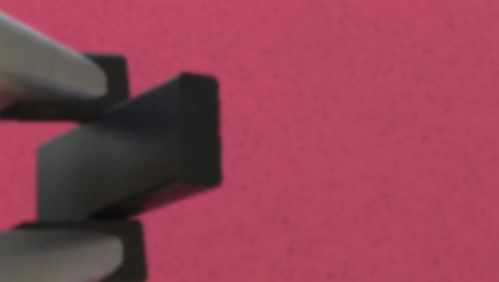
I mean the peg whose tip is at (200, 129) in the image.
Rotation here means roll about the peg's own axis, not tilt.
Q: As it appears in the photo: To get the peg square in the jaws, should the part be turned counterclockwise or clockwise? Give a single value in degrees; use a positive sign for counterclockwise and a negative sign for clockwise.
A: 5
